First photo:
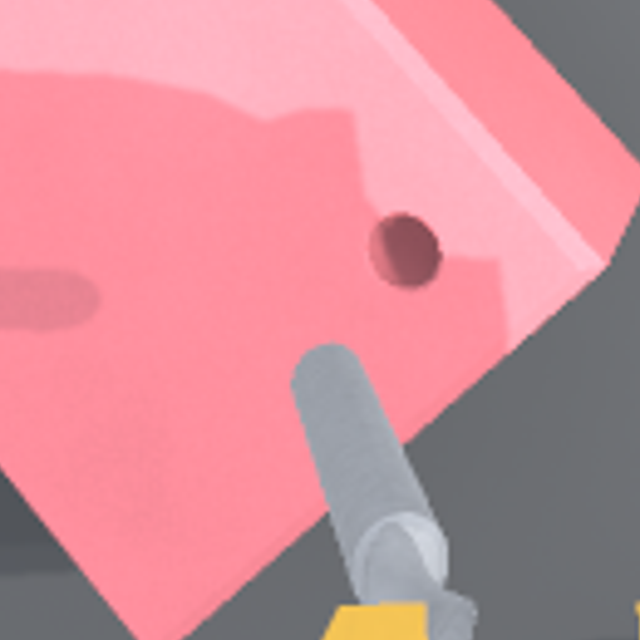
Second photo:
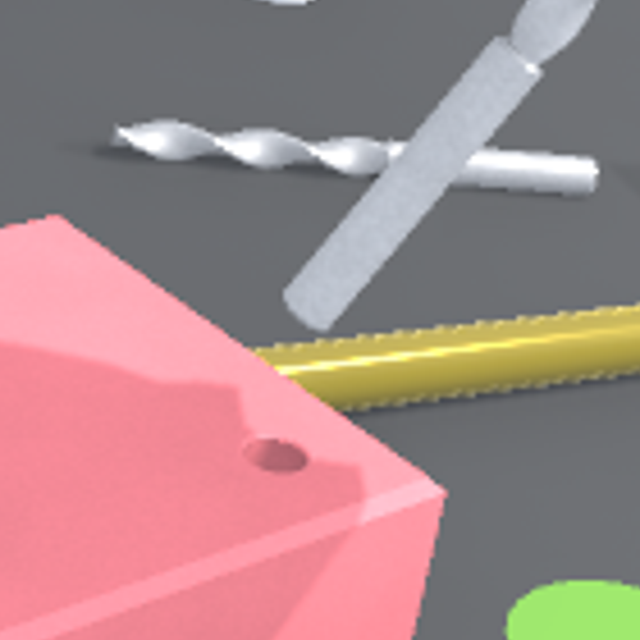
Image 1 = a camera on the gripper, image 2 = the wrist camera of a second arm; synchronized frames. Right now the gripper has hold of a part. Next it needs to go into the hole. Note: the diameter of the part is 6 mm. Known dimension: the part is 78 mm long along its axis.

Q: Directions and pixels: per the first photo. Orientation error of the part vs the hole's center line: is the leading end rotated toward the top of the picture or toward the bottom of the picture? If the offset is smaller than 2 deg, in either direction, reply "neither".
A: Down

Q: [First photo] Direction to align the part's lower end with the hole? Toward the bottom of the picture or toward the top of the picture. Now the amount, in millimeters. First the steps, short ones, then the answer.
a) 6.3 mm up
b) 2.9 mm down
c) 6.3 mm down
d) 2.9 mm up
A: Leading end at [327, 378], hole at [402, 253]
Gap along the axis ≈ 18.9 mm
Pushed straight in, it lands at [403, 283]
Its miss has a component of 30.2 px toward the bottom of the picture
Scale that way ≈ 10.37 px/mm
Offset = 30.2 / 10.37 = 2.9 mm
So: d

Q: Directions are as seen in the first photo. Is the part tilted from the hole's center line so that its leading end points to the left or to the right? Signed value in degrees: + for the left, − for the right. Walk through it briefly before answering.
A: Leading end at [327, 378]
30 mm back along its center line: [387, 532]
If it were straight, that would be at [145, 606]
The difference has a component of 217.7 px to the right
At about 14.84 px/mm, that's 217.7 / 14.84 = 14.7 mm
Its back end leans asin(14.7 / 30) = 29° that way, so its leading end points to the left
So: 29
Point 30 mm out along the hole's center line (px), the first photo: [269, 411]
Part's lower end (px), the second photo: [301, 315]
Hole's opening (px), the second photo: [275, 453]
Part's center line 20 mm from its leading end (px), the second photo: [424, 169]
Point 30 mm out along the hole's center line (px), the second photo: [319, 207]
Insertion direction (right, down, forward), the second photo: [-0.16, 0.79, 0.59]
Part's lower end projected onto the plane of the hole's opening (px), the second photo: [274, 467]
